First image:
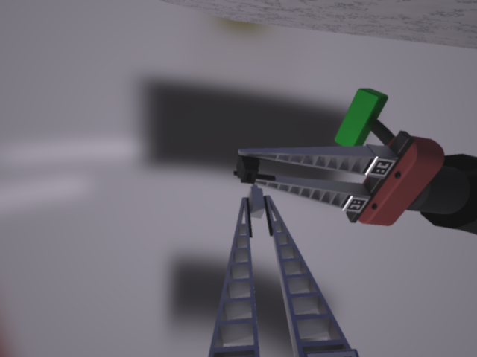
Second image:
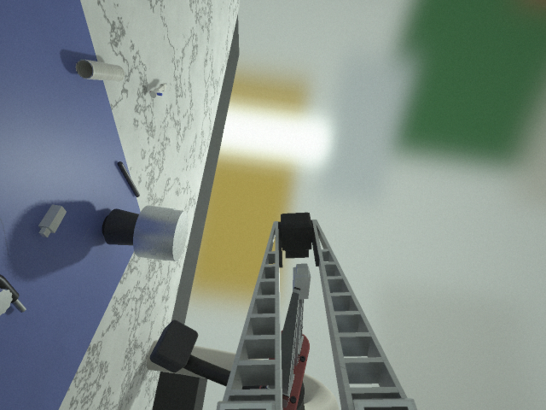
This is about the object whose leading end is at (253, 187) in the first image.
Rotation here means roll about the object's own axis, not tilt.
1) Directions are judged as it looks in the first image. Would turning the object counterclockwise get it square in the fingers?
Yes

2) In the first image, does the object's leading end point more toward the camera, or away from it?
Away
